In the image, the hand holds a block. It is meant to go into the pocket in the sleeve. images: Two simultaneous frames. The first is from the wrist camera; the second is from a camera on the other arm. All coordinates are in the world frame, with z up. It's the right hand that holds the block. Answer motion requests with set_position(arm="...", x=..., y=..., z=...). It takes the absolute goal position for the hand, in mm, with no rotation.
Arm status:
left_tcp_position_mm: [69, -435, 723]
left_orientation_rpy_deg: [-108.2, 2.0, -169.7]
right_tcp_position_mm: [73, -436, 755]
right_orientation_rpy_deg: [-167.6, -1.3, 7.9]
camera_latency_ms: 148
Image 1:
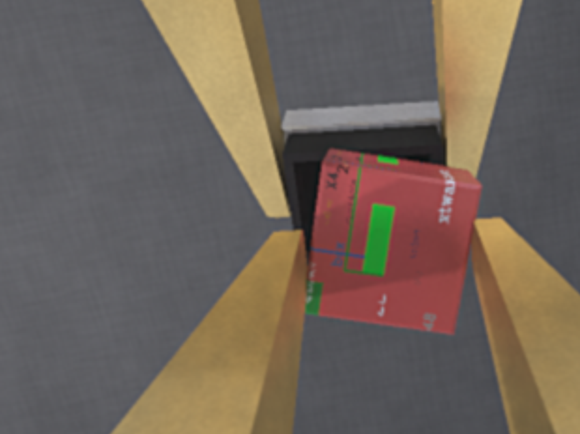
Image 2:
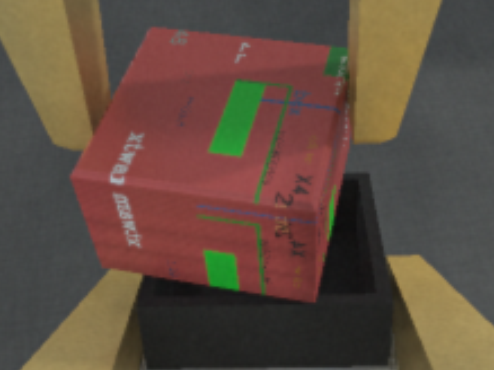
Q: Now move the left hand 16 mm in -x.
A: set_position(arm="left", x=53, y=-435, z=723)
